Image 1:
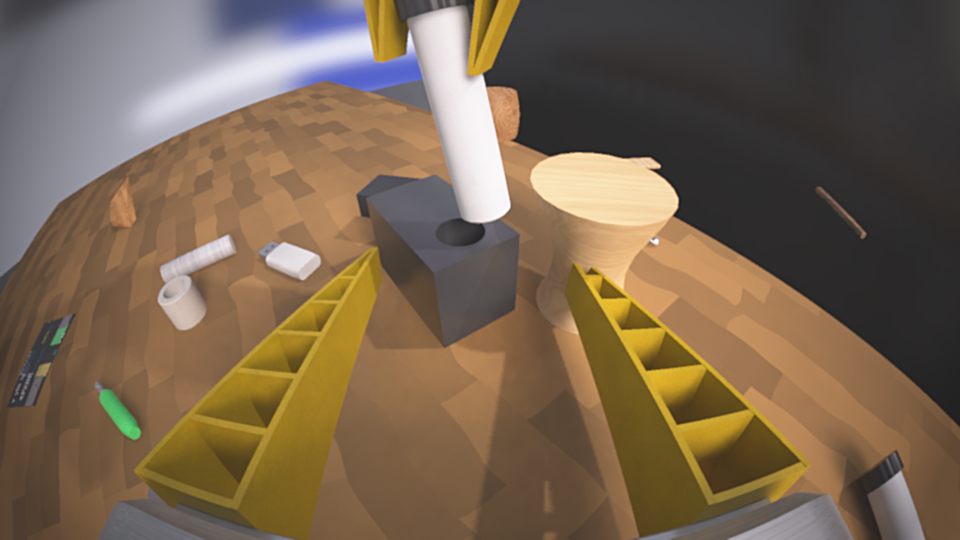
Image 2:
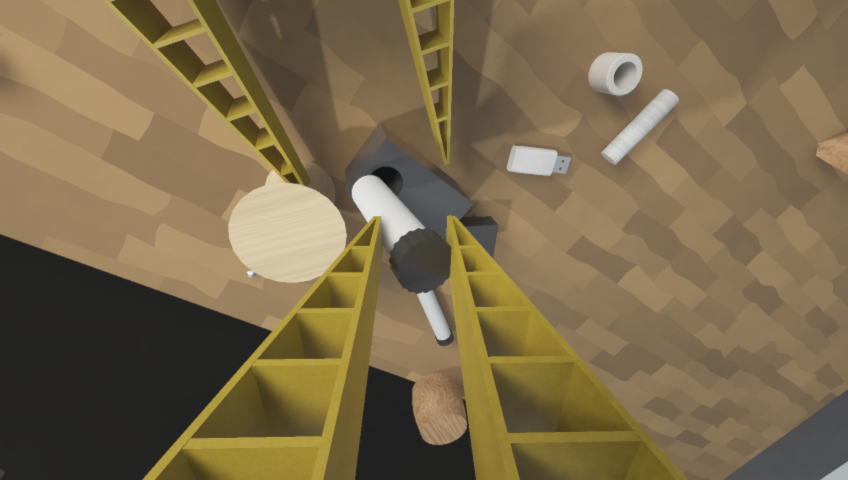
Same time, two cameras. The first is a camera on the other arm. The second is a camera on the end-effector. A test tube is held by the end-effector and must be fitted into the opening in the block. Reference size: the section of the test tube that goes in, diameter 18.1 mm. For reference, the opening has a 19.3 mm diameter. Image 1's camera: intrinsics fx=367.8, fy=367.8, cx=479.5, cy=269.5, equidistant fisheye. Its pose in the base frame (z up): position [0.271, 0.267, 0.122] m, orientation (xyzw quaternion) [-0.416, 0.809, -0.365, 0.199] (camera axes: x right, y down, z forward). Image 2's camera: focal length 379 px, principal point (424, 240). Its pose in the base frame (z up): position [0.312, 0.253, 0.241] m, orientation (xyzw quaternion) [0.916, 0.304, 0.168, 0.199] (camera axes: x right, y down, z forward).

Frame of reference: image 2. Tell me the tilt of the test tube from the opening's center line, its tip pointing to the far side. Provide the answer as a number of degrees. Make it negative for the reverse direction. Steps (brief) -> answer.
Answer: Tip at (368, 191)
50 mm back along its center line: (400, 232)
If it were straight, that would be at (375, 234)
The difference has a component of 3.8 px to the far side
At about 2.15 px/mm, that's 3.8 / 2.15 = 1.8 mm
Its rear end leans asin(1.8 / 50) = 2° that way, so its tip points to the near side
=> -2

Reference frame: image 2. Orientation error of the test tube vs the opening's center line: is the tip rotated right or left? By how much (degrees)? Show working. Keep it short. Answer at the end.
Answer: Tip at (368, 191)
50 mm back along its center line: (400, 232)
If it were straight, that would be at (375, 234)
The difference has a component of 24.1 px right
At about 2.43 px/mm, that's 24.1 / 2.43 = 9.9 mm
Its rear end leans asin(9.9 / 50) = 11° that way, so its tip points left
=> left, 11°
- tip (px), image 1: (485, 211)
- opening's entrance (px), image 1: (460, 231)
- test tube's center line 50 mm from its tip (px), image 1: (452, 73)
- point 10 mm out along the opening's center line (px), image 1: (459, 209)
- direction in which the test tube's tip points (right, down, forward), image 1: [0.21, 0.77, 0.60]
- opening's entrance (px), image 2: (385, 183)
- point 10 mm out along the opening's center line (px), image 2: (387, 189)
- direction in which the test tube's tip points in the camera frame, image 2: [-0.38, -0.44, 0.81]
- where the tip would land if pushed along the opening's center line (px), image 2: (367, 184)
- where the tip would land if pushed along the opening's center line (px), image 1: (486, 234)

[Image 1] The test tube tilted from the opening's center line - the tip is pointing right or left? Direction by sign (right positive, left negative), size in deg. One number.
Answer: 11
